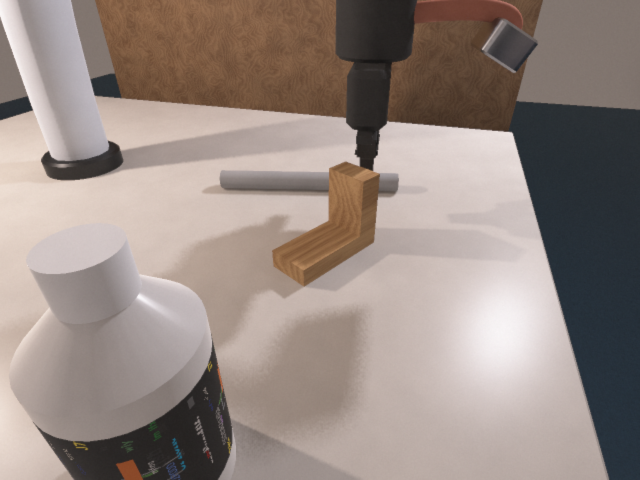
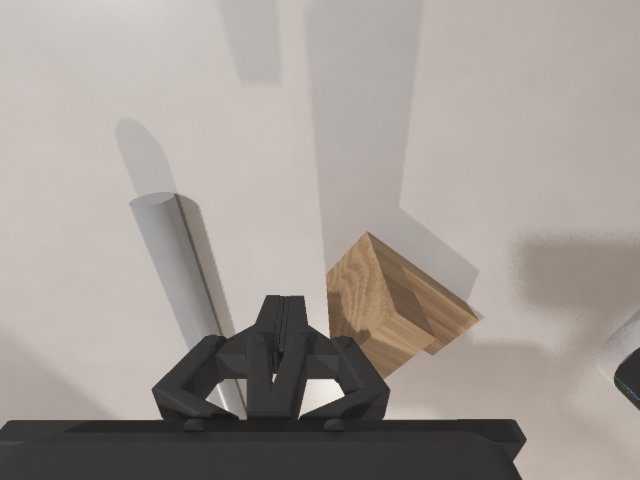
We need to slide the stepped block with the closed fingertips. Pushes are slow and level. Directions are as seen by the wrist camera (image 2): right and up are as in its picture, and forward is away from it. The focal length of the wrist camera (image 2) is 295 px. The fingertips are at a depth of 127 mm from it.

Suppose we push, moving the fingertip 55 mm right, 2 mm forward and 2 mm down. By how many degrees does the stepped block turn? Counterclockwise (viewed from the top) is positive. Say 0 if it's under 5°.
-33

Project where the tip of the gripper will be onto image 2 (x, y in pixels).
(411, 309)
